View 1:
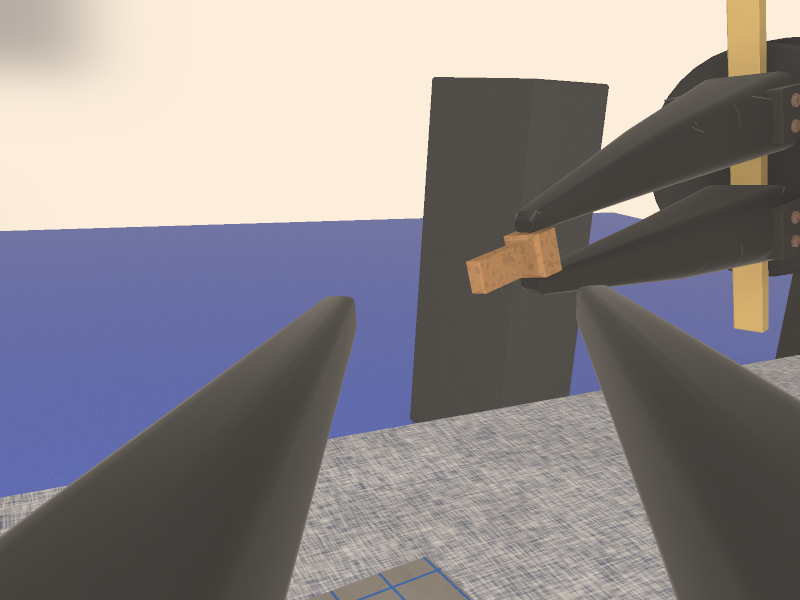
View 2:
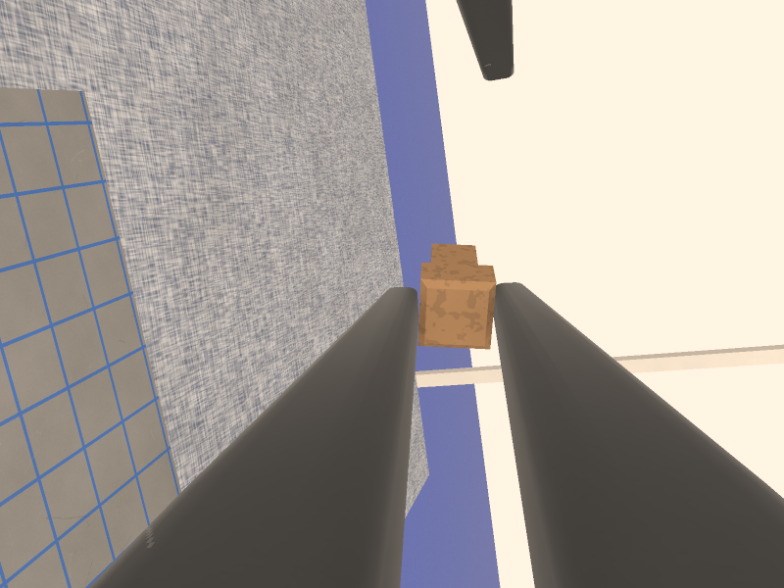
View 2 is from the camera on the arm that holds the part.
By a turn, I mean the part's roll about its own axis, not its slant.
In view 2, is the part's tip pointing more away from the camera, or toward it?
Away
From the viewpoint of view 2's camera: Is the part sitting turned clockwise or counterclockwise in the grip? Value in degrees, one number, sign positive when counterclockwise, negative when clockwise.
-6
